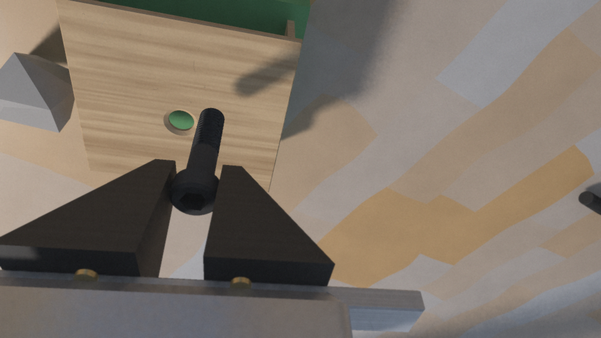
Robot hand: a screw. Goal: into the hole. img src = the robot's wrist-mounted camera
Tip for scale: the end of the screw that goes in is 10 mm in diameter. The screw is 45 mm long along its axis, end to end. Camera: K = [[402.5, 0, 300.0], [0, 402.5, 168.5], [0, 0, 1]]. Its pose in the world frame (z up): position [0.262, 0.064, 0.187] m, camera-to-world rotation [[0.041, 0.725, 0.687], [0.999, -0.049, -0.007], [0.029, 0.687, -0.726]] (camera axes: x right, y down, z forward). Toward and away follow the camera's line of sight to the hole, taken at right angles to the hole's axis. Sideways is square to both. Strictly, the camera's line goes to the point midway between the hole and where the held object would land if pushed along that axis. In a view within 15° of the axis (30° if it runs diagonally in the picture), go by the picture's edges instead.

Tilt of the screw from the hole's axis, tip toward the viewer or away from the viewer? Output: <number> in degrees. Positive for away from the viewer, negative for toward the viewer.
0
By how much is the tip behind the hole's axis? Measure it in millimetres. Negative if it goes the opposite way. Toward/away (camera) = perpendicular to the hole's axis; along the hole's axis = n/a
-15.5
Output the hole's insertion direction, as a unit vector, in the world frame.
[0.00, 0.00, -1.00]
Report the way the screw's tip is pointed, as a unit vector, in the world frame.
[0.00, 0.00, -1.00]
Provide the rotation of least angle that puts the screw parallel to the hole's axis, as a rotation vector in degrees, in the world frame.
[0, 0, 0]
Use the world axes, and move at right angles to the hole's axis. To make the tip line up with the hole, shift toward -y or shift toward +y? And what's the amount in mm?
-y, 16.9 mm
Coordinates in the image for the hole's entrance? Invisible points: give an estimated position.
(180, 122)
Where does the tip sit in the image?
(212, 117)
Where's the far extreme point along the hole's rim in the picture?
(178, 132)
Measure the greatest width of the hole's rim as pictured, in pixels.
27 px
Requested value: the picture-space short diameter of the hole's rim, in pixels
20 px
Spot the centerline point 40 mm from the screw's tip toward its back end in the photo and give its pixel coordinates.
(196, 190)
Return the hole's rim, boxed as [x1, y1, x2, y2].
[167, 112, 193, 132]
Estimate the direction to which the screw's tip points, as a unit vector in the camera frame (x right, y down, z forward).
[-0.03, -0.69, 0.73]
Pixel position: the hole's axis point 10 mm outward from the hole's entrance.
(176, 137)
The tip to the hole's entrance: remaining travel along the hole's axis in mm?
10.6 mm
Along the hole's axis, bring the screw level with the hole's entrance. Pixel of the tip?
(215, 102)
